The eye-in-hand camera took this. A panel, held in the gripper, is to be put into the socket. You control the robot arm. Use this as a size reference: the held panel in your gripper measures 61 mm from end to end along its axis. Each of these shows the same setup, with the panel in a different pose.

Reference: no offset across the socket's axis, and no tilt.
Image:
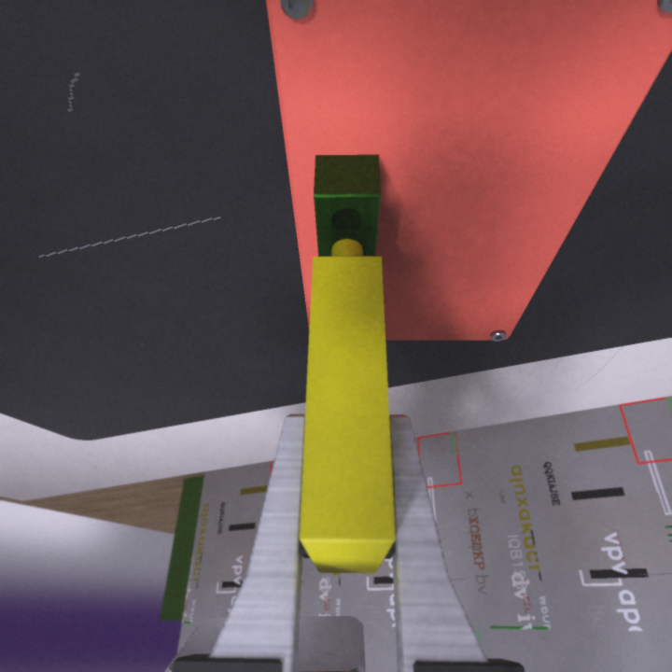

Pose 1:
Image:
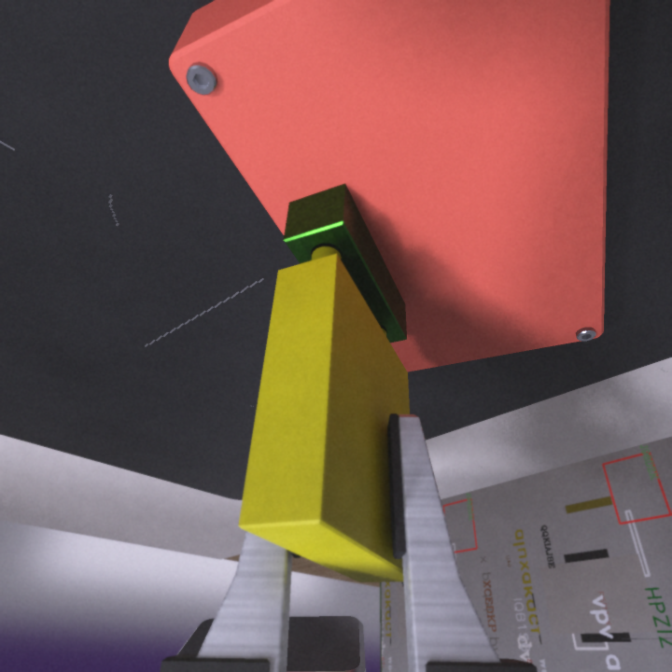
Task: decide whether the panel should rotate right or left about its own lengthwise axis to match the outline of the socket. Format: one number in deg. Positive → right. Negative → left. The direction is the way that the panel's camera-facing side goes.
0

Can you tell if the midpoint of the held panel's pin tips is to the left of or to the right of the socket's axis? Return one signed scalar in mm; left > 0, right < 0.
-0.1

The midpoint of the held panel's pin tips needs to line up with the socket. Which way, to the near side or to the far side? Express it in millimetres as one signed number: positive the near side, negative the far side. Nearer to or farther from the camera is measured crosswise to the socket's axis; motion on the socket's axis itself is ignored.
0.1

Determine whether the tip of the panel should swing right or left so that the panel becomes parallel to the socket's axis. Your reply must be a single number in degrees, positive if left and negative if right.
0
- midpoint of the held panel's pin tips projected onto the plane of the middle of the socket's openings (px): (352, 296)
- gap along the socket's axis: 0.2 mm

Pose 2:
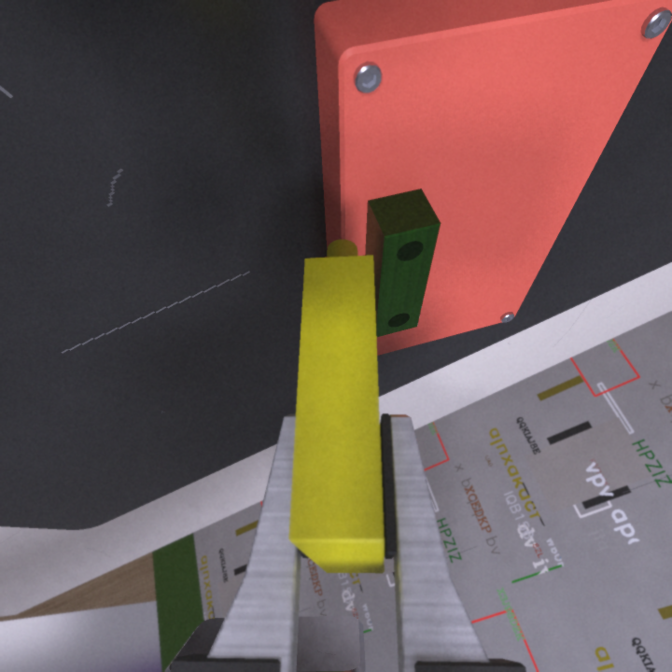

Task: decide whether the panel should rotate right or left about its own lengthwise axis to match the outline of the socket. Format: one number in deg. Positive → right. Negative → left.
4

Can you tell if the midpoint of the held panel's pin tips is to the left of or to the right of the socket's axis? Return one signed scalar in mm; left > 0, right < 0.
13.9

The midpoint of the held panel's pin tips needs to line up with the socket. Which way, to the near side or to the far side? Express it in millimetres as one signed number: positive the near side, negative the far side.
-18.0

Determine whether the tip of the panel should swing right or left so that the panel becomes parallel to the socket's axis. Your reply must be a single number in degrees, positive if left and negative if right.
16
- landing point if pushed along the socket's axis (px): (341, 274)
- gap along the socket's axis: 5.4 mm

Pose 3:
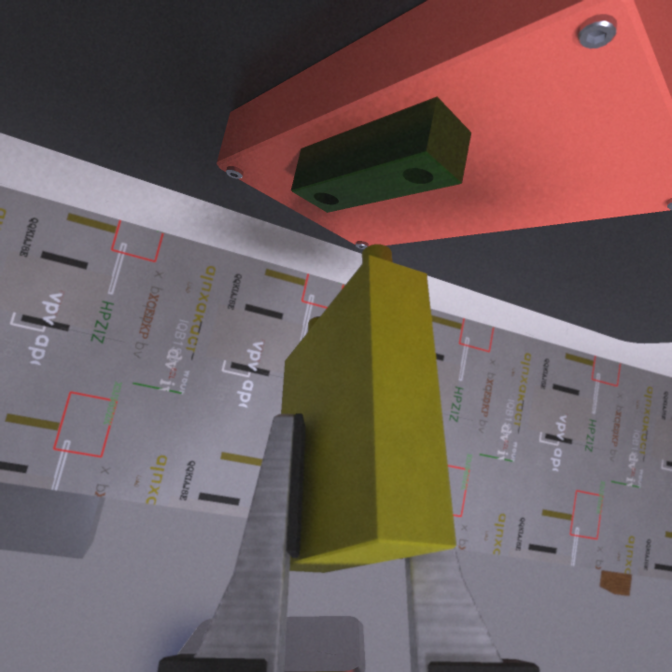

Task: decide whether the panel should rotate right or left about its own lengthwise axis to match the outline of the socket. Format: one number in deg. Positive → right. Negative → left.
22

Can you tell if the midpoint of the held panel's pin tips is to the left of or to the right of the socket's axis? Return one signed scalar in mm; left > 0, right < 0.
0.0

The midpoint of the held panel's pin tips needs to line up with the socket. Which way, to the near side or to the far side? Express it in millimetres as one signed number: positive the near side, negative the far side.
0.1

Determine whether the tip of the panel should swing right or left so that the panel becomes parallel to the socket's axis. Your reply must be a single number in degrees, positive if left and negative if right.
-10
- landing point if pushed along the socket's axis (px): (367, 188)
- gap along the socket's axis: 27.4 mm

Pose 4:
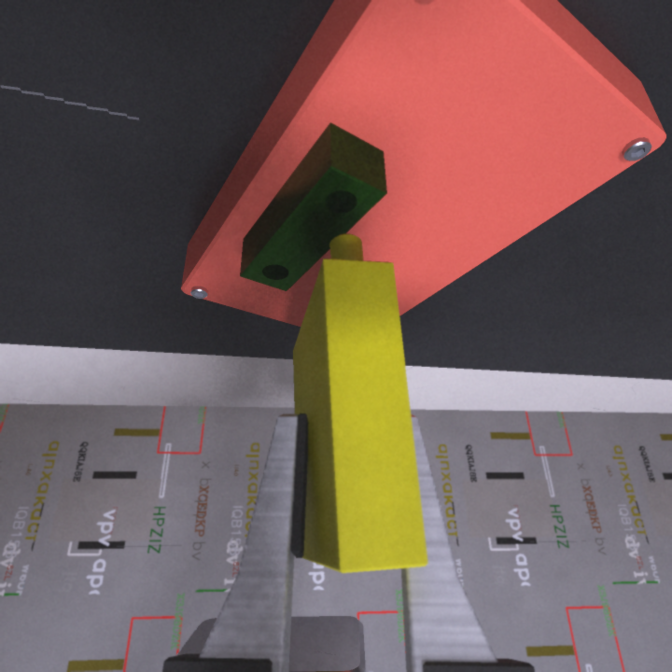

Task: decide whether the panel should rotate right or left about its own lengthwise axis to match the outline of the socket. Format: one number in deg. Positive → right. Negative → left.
22

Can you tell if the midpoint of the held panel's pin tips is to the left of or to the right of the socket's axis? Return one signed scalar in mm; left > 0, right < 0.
-6.4

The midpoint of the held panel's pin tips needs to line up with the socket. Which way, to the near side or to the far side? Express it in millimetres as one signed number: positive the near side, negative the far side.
0.9

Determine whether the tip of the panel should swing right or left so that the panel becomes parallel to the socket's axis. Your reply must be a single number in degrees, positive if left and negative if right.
-3
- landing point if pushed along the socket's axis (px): (331, 243)
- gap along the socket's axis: 10.3 mm

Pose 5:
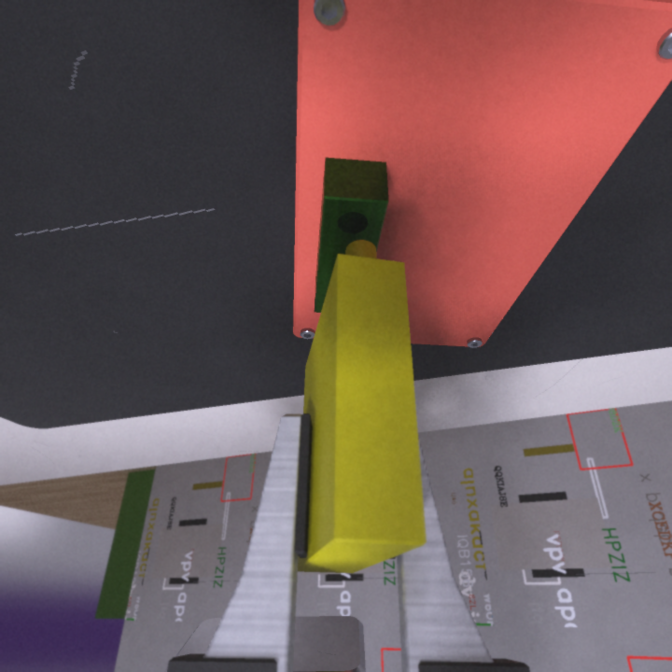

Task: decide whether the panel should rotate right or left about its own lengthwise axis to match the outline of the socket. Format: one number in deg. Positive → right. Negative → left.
-6

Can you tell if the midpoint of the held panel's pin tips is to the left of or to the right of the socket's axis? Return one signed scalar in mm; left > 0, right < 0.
-0.2

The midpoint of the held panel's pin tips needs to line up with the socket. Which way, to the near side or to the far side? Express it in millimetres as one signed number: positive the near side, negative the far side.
-2.6

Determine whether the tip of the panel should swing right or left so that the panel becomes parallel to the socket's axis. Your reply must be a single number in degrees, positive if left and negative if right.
0
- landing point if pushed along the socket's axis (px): (346, 259)
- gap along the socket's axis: 9.9 mm

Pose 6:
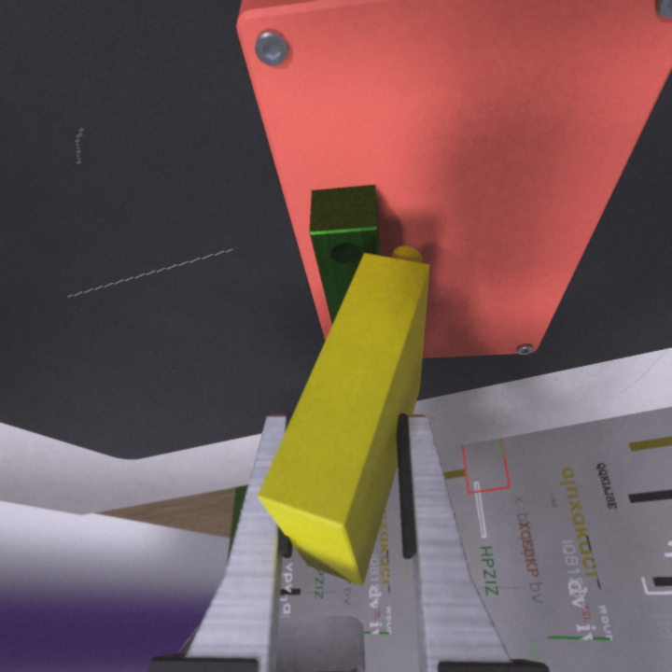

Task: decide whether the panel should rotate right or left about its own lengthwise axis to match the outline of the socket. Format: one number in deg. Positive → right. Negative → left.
0

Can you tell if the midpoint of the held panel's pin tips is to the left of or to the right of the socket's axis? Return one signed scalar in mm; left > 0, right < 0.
-13.4

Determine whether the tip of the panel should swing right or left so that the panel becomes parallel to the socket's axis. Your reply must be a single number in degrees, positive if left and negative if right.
18
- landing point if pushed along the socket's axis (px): (406, 293)
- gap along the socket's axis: 2.5 mm

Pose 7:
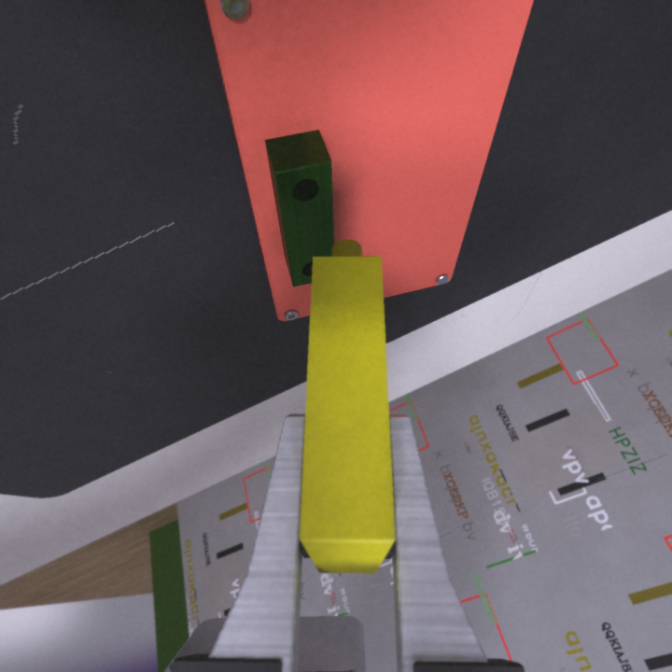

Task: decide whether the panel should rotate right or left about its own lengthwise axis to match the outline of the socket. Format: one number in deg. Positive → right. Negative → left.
0

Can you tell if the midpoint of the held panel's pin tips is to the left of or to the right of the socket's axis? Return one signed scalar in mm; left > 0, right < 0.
-4.4

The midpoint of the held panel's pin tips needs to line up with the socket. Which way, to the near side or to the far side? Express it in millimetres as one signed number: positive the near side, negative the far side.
-5.8

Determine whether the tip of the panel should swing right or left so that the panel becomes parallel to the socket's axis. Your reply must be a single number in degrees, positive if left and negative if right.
16
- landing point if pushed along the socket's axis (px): (320, 214)
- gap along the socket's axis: 27.5 mm
